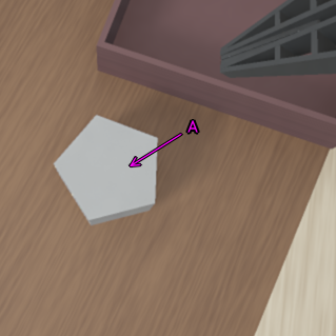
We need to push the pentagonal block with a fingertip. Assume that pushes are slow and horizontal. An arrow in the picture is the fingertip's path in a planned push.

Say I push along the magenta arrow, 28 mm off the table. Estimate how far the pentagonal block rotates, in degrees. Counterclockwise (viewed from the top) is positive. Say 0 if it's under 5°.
0
